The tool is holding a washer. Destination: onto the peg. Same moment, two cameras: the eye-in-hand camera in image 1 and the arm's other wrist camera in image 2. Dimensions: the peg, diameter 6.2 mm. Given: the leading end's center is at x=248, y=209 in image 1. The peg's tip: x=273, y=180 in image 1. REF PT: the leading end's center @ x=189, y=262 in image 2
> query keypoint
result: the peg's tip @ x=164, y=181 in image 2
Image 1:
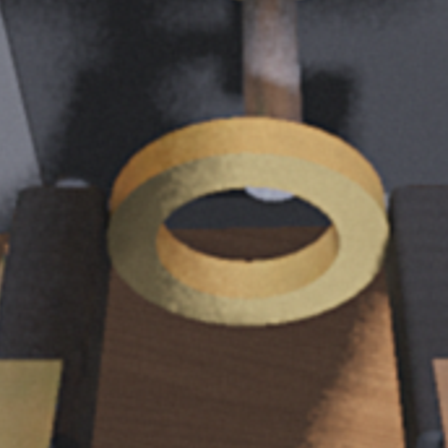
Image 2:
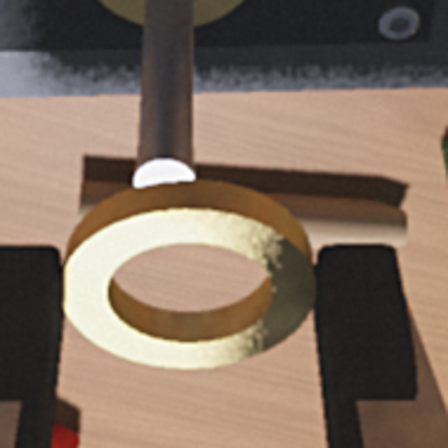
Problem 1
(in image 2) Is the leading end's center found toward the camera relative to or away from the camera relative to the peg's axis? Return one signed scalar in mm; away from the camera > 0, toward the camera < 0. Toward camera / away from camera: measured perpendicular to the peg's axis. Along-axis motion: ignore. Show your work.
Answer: Image 2: leading end at x=189, y=262, peg at x=164, y=181
Image 1: leading end at x=248, y=209, peg at x=273, y=180
Let g be the gap along the axis, d the offset away from image 2's camera, and s the offset to the right in image 2
s ≈ 2.7 mm
In image 2 it looks 8.3 mm out along the axis: 0.73 g + 0.69 d - 0.01 s = 8.3
In image 1 it looks 2.6 mm out along the axis: 0.77 g - 0.64 d - 0.03 s = 2.6
Solving: g = 7.2 mm, d = 4.5 mm
Answer: 4.5
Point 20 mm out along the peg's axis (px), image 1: x=277, y=354
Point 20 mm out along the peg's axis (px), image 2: x=160, y=341
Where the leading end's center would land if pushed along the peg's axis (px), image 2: x=189, y=209
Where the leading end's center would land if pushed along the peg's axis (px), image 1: x=248, y=151

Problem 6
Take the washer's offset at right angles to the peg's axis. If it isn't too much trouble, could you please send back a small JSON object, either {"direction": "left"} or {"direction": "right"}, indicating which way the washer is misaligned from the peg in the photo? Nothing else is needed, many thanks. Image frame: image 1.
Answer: {"direction": "left"}
